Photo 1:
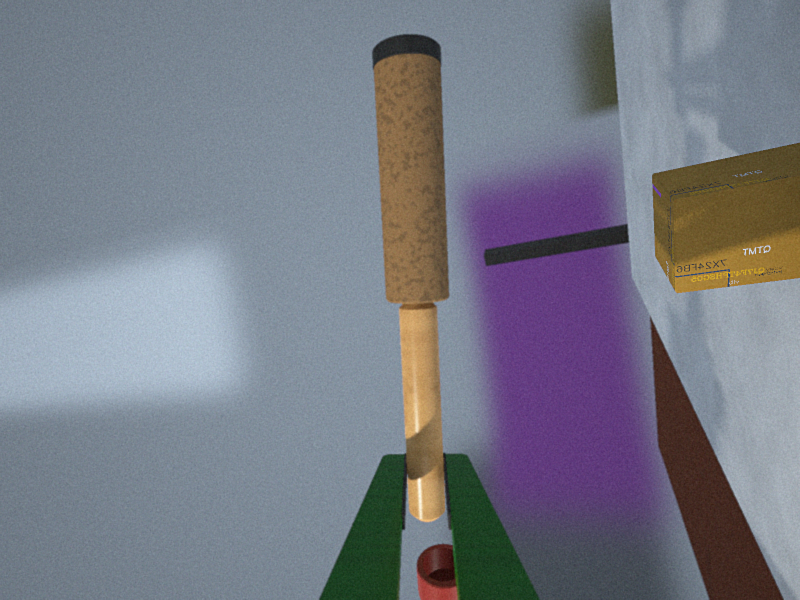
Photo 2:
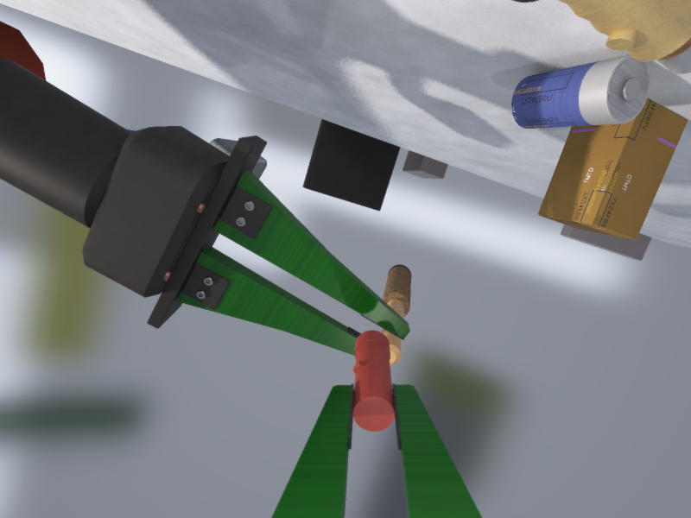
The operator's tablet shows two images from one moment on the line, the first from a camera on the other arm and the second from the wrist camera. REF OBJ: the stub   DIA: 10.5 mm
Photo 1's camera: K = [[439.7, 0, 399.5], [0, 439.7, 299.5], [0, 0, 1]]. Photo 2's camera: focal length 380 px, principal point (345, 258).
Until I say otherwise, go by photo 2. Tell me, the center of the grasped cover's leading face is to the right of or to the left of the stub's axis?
Left
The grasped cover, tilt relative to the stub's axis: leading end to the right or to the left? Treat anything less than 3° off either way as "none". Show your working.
Leading end at (372, 345)
30 mm back along its center line: (373, 389)
If it were straight, that would be at (363, 384)
The difference has a component of 10.8 px to the right
At about 2.88 px/mm, that's 10.8 / 2.88 = 3.8 mm
Its rear end leans asin(3.8 / 30) = 7° that way, so its leading end points to the left
=> Left
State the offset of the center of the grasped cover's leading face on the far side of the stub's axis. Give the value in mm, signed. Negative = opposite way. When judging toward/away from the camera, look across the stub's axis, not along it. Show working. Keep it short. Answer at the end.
Photo 2: leading end at (372, 345), stub at (388, 356)
Photo 1: leading end at (443, 564), stub at (427, 514)
Let g be the gap along the axis, d the offset away from photo 2's camera, and s the offset to the right in photo 2
s ≈ -7.9 mm
In photo 2 it looks -3.6 mm out along the axis: 0.48 g + 0.88 d + 0.04 s = -3.6
In photo 1 it looks 11.9 mm out along the axis: 0.84 g - 0.23 d - 0.49 s = 11.9
Solving: g = 7.4 mm, d = -7.8 mm
=> -7.8
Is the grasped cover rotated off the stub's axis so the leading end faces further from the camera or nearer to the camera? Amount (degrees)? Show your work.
Leading end at (372, 345)
30 mm back along its center line: (373, 389)
If it were straight, that would be at (363, 384)
The difference has a component of 2.7 px further from the camera
At about 2.5 px/mm, that's 2.7 / 2.5 = 1.1 mm
Its rear end leans asin(1.1 / 30) = 2° that way, so its leading end points nearer to the camera
=> 2° nearer
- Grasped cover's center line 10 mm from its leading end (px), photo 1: (445, 593)
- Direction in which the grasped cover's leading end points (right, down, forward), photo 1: [-0.07, -0.97, -0.24]
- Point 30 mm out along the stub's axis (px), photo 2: (383, 396)
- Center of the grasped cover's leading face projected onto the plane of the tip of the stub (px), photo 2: (374, 337)
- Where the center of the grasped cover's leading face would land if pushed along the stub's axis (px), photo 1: (442, 538)
